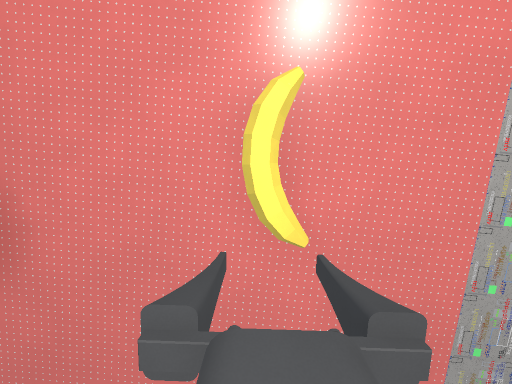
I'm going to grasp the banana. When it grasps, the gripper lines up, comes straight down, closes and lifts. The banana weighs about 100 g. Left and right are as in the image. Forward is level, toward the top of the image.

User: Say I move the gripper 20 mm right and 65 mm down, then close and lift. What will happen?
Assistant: It slips out of the fingers as they lift.
